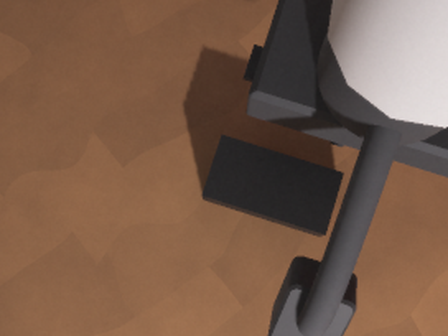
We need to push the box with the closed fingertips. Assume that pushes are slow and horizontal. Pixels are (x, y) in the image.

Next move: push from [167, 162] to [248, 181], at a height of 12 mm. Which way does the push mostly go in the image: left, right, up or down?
right

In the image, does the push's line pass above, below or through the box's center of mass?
Through it

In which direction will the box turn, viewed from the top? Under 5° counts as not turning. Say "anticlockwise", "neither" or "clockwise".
neither
